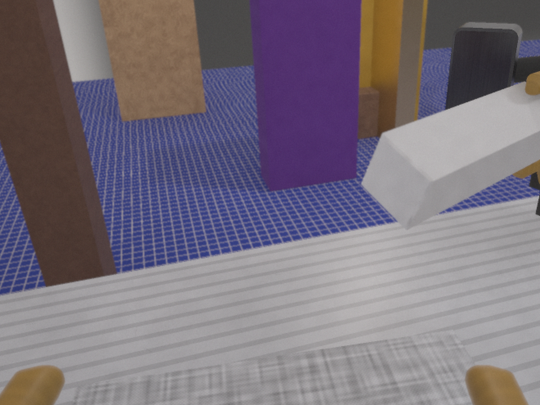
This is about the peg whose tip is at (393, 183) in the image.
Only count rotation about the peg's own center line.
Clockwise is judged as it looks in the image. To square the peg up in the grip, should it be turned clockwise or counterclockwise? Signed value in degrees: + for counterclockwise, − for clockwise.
23
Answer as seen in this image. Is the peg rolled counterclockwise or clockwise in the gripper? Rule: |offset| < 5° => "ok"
Clockwise
